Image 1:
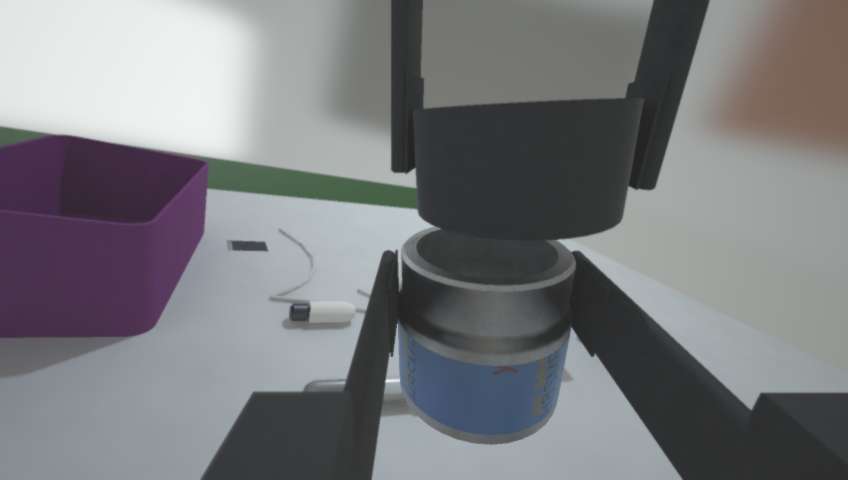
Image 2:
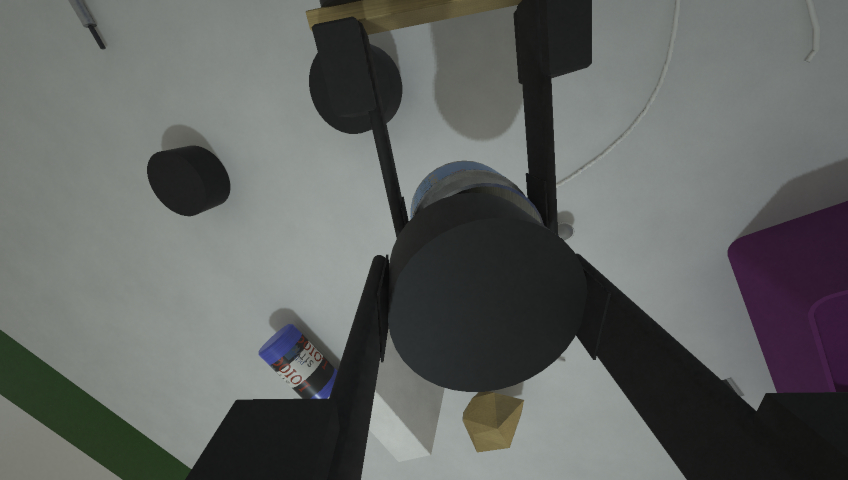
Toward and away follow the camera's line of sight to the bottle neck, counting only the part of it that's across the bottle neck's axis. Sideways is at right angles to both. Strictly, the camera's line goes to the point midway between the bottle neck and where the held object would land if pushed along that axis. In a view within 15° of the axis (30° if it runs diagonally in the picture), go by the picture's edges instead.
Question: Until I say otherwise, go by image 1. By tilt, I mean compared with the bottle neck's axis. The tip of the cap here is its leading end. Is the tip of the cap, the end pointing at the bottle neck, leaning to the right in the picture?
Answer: Yes
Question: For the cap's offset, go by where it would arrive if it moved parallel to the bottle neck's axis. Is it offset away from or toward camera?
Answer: Away
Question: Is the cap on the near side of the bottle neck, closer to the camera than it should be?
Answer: No
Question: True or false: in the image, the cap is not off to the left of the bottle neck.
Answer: True
